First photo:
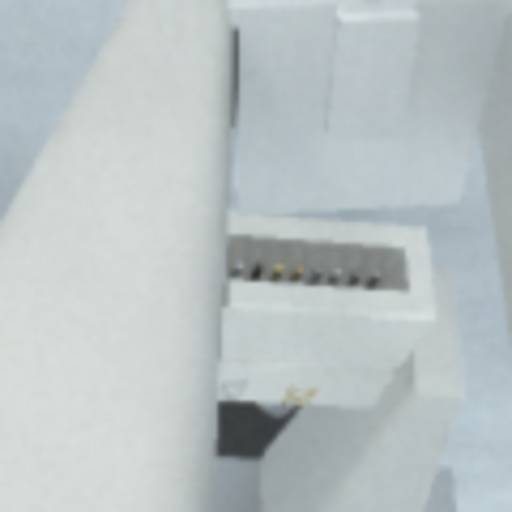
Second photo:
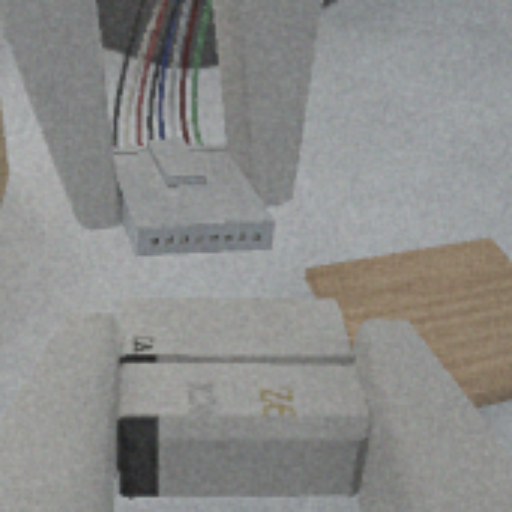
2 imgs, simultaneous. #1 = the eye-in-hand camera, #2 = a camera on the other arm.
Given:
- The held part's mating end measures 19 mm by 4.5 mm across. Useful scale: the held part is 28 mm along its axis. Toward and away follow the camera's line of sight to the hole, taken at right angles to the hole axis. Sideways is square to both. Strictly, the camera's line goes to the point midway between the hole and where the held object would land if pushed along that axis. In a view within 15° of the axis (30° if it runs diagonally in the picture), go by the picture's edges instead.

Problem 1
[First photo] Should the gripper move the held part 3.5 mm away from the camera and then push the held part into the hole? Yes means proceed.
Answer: No. Swing the held part's back end 10° right and 5° away from the camera, pivoting on its leading end. Roll it 2° clockwise, as seen from its back end. Then make that move, and slide it straight in.
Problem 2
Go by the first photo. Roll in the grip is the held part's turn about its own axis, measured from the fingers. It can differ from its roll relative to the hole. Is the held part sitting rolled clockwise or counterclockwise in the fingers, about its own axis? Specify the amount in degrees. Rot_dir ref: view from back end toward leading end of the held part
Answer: Counterclockwise, 5°
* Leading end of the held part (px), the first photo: (346, 189)
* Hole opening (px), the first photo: (312, 262)
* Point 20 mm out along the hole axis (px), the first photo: (367, 150)
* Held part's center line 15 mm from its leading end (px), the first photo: (360, 84)
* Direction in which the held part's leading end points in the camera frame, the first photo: [0.00, 0.60, 0.80]
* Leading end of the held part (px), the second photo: (206, 239)
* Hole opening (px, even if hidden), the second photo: (228, 334)
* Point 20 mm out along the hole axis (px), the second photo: (217, 253)
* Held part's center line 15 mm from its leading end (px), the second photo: (181, 192)
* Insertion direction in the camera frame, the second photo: [-0.01, 0.61, -0.79]
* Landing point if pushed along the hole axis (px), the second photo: (215, 312)
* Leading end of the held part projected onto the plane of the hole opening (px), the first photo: (297, 289)
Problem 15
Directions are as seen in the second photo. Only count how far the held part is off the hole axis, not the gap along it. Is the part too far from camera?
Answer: No
